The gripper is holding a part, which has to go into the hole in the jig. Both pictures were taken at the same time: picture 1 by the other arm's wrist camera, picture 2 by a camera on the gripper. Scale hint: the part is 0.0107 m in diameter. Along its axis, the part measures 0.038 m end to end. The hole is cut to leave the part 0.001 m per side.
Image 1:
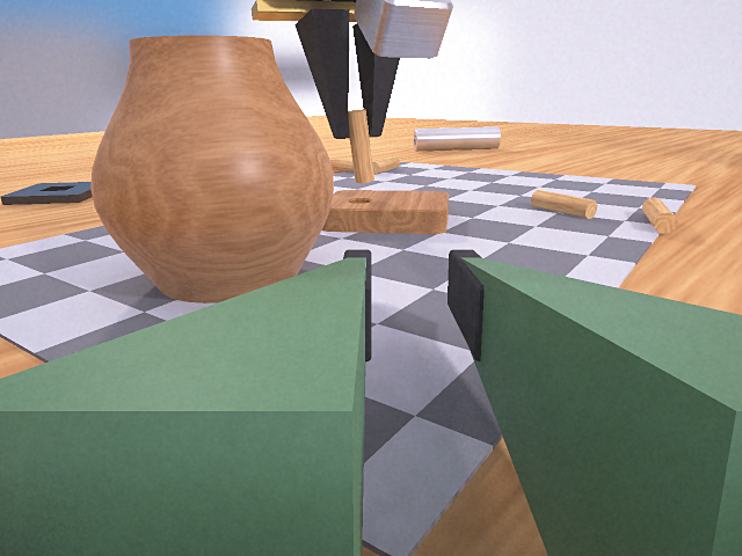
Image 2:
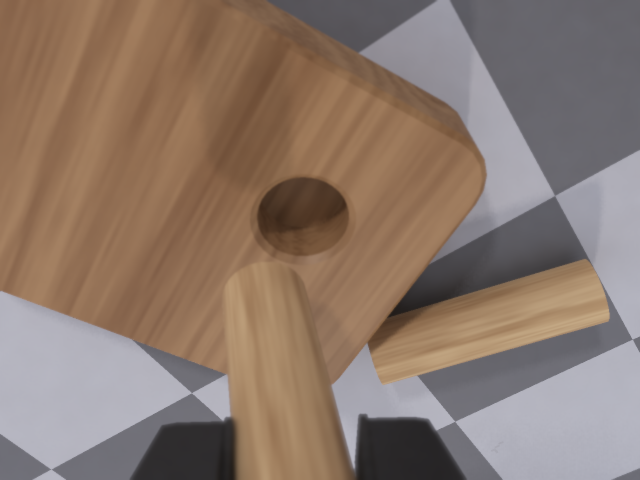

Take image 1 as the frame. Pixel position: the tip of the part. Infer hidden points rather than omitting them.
(365, 180)

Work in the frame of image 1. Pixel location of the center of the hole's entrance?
(359, 200)

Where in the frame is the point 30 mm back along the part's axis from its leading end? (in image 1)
(357, 126)

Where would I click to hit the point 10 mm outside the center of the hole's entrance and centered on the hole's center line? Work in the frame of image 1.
(359, 182)

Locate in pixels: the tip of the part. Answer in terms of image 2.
(264, 297)

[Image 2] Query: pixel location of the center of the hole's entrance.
(303, 221)

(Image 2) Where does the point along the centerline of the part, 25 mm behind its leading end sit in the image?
(289, 446)

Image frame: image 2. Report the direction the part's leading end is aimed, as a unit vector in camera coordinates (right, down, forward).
[-0.17, -0.50, 0.85]

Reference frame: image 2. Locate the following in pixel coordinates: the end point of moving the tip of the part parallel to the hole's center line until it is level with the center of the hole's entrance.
(266, 254)

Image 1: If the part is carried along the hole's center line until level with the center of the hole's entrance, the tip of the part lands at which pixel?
(365, 198)

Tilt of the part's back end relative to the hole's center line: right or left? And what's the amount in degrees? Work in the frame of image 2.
right, 7°

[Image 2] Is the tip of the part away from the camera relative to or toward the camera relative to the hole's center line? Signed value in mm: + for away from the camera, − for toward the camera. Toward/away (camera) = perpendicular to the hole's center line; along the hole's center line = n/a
5.4

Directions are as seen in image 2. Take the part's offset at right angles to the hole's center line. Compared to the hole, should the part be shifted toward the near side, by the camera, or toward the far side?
Toward the near side, 5.4 mm.

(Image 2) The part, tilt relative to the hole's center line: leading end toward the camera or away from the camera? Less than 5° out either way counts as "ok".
ok

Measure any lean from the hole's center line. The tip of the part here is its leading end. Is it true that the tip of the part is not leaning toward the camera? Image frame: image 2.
Yes
